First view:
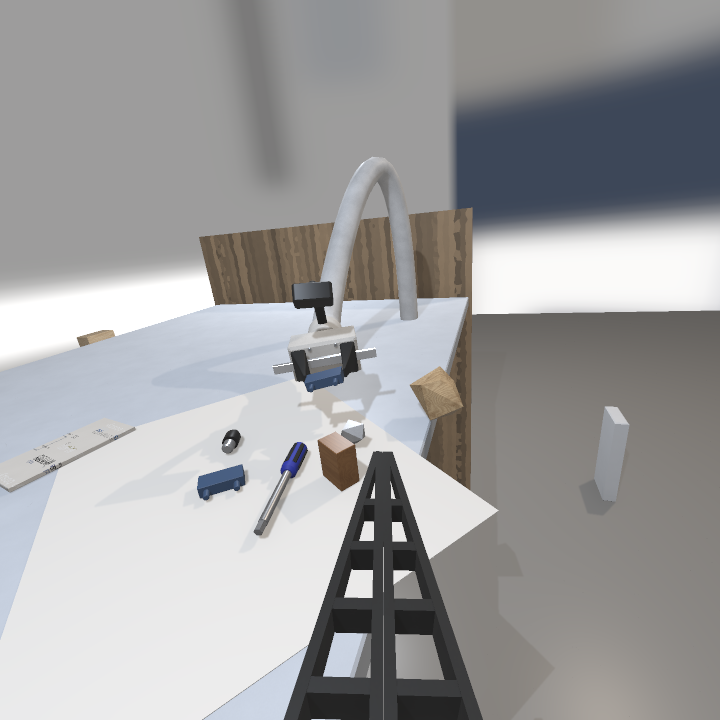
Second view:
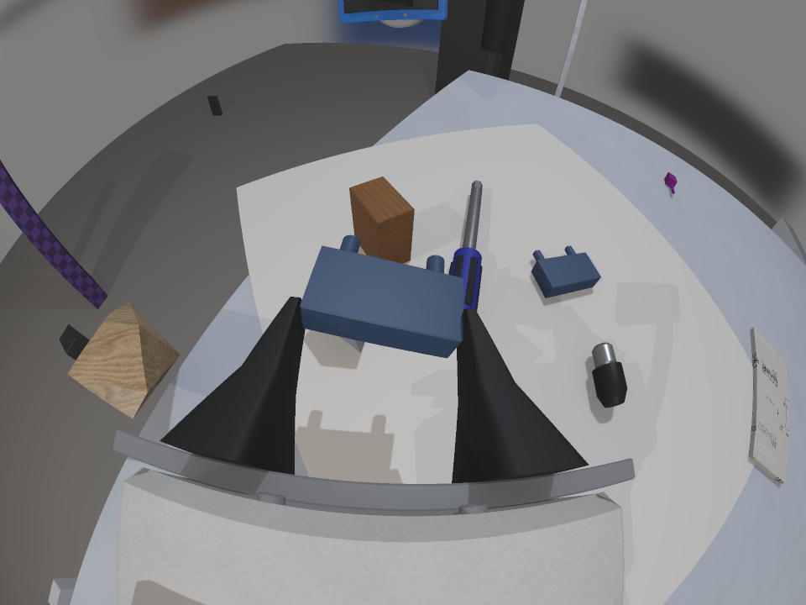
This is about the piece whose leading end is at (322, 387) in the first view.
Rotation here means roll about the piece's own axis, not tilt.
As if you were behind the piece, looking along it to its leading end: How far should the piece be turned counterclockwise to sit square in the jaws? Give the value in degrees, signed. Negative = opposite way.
7
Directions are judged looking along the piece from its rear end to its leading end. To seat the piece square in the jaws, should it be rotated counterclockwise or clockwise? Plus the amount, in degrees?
counterclockwise, 7°
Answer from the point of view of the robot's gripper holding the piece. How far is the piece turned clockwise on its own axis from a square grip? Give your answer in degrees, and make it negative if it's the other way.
7
